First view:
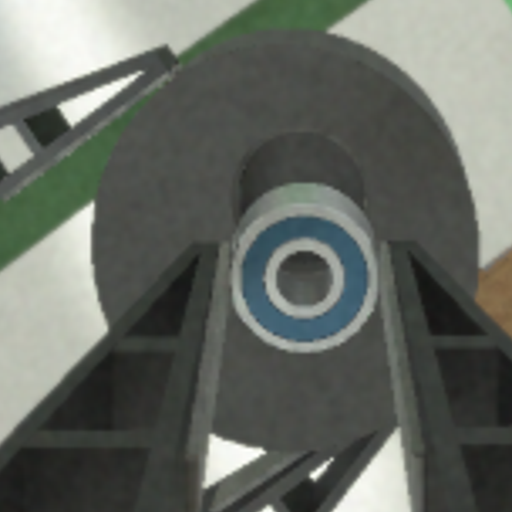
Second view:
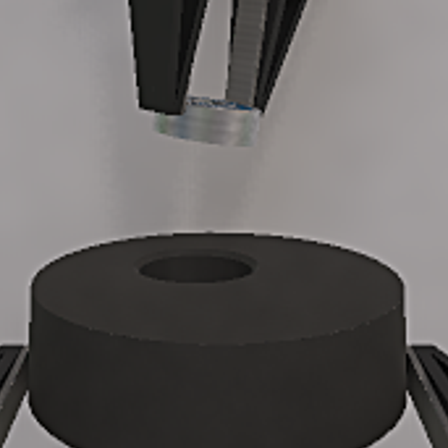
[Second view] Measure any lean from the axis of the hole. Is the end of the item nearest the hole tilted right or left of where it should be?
left
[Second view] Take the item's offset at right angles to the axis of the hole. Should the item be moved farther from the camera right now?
No
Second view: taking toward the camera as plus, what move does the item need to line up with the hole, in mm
+2 mm
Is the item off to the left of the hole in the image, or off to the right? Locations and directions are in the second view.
It's off to the right.
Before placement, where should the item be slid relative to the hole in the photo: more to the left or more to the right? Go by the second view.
It should be slid more to the left.
